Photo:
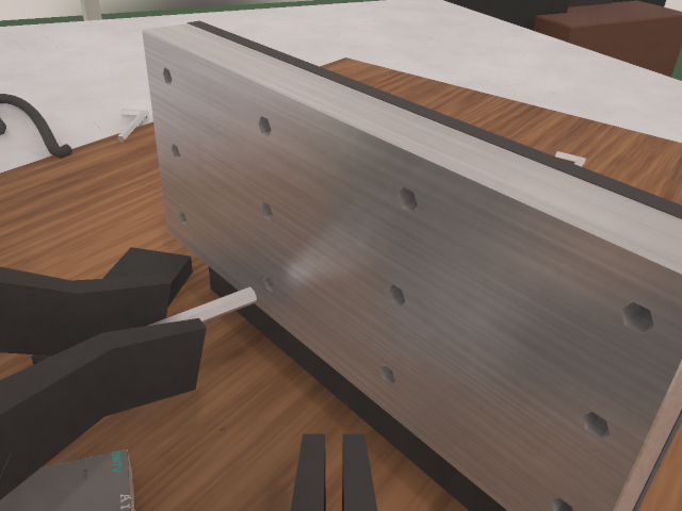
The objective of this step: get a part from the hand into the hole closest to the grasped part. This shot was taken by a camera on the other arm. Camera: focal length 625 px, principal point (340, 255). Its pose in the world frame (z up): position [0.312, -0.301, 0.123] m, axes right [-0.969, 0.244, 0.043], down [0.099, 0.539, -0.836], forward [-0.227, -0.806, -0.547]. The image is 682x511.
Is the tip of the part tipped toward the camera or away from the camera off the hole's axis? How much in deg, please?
toward, 6.2°
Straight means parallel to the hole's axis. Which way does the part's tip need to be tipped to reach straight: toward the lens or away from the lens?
Away from the lens, by 6.2°.
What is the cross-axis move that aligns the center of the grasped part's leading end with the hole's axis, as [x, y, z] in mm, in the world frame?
[0.5, -0.9, 0.3]
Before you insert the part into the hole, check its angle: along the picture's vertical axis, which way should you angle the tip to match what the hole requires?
Up
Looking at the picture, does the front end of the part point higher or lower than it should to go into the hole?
lower
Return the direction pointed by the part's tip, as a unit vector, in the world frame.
[-0.93, -0.36, 0.03]
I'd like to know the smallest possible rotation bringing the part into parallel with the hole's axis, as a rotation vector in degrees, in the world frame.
[1, -2, 7]
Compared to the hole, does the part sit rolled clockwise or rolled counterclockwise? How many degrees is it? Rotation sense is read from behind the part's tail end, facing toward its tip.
Hard to tell from this view: somewhere between 15.0° clockwise and 14.0° counterclockwise. A closer look or another angle would help.
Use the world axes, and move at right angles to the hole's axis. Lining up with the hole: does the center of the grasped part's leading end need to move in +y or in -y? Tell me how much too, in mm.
-y, 1 mm
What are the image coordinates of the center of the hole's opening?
(268, 283)
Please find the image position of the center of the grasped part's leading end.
(253, 294)
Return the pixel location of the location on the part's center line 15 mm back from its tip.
(204, 313)
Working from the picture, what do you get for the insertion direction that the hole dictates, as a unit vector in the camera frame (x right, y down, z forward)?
[0.74, -0.34, 0.58]
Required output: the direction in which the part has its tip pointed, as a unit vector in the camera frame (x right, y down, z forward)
[0.82, -0.31, 0.49]
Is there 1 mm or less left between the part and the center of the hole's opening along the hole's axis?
no
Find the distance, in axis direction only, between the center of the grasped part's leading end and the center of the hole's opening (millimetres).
6 mm
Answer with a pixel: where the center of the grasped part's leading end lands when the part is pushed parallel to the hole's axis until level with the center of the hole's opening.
(270, 286)
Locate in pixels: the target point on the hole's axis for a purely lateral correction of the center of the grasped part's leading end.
(251, 291)
